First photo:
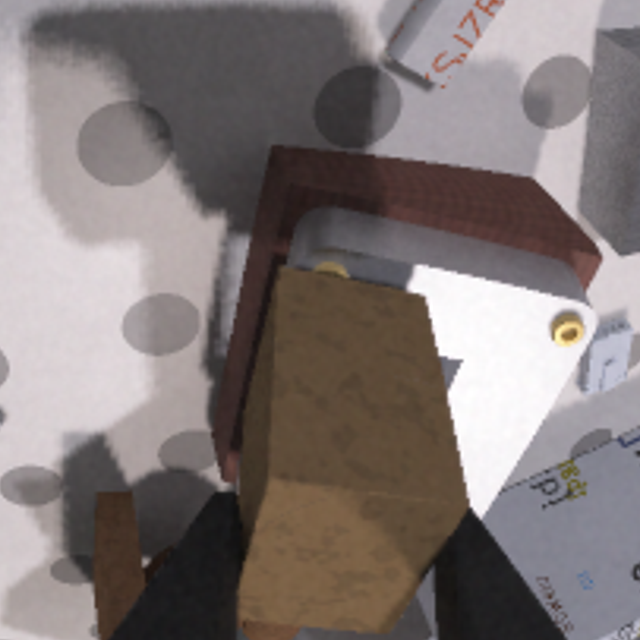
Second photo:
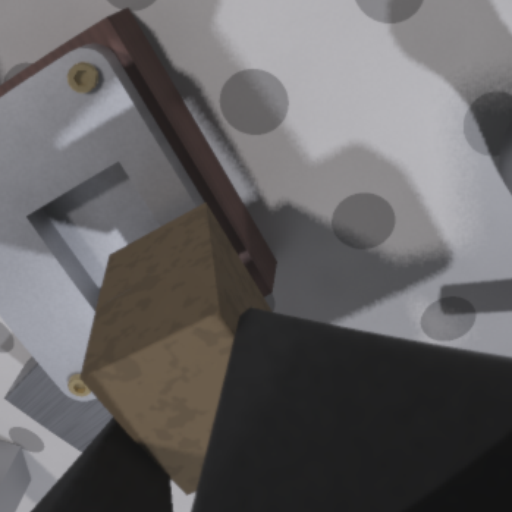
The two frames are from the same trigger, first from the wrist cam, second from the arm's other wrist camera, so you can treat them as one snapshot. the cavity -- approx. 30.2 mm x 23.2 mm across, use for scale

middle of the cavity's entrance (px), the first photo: (373, 411)
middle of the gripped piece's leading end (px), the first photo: (329, 355)
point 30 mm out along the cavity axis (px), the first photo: (385, 551)
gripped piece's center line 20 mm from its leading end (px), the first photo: (333, 447)
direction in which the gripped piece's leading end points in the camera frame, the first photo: [-0.03, -0.68, 0.73]
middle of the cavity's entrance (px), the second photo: (110, 248)
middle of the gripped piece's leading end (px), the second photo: (193, 285)
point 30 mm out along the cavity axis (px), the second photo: (90, 326)
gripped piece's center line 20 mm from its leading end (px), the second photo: (196, 339)
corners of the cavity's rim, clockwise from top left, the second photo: (25, 216), (118, 161), (195, 279), (105, 325)
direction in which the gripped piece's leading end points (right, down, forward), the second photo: [-0.05, -0.35, 0.94]
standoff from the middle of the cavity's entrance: 3.9 mm
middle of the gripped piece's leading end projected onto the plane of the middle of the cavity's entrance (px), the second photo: (193, 276)
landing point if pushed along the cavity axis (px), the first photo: (329, 339)
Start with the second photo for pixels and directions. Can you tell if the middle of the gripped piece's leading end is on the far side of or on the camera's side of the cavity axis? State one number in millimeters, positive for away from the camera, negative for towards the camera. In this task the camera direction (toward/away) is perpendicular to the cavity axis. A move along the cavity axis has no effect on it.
4.4
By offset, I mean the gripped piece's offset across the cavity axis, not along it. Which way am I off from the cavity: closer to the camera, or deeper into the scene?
Deeper into the scene.
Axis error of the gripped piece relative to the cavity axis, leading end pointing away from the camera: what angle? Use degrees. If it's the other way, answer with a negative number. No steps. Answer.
-1
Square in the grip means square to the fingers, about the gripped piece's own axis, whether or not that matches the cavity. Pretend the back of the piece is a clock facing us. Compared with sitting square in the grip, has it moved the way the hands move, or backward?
It has moved the way the hands move, 14°.
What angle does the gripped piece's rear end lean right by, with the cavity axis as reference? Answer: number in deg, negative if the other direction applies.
0
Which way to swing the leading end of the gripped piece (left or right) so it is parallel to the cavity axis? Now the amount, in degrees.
0°
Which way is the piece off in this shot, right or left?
It's off to the right.
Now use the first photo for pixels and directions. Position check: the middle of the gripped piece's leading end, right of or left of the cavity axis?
left
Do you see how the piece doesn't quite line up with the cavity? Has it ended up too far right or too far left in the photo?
It's ended up too far left.
